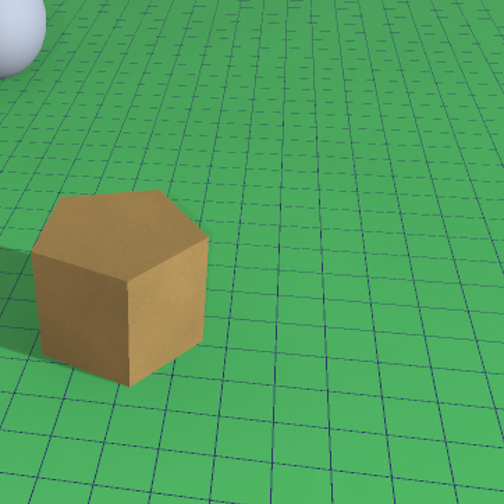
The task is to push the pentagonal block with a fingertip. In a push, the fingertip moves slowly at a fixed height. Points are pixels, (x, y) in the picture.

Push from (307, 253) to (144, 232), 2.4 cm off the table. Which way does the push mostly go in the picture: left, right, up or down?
left

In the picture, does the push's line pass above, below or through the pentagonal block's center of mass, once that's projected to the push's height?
Above it

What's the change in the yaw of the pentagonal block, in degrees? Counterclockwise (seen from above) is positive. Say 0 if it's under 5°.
38
